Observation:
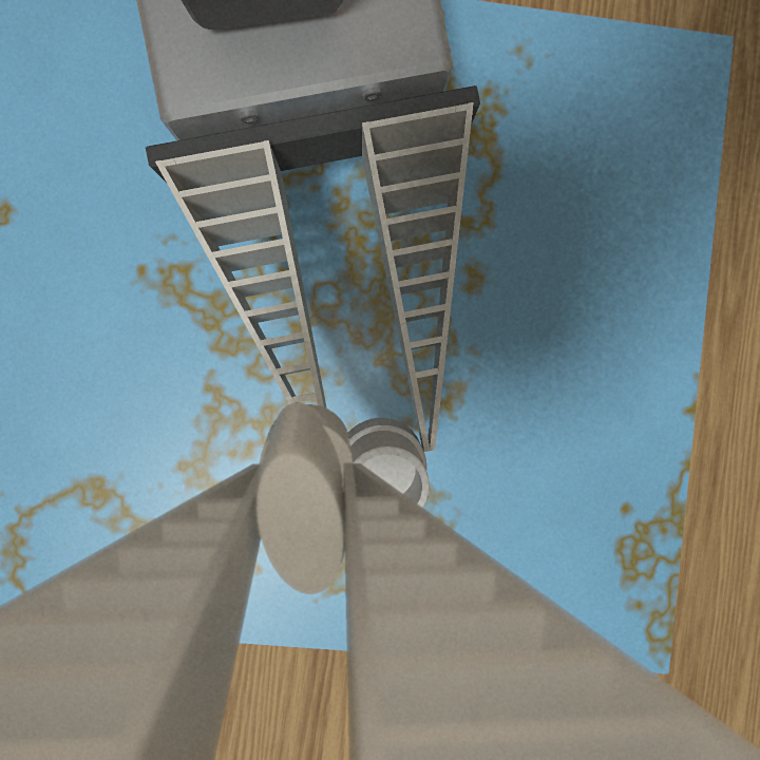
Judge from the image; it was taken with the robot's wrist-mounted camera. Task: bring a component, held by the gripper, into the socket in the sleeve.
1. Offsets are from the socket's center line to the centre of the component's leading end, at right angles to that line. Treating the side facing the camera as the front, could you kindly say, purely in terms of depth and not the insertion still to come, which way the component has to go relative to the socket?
Toward the back

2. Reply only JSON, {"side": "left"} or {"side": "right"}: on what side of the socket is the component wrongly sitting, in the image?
{"side": "left"}

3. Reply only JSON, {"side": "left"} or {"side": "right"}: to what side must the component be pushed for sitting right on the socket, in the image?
{"side": "right"}

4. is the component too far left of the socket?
yes
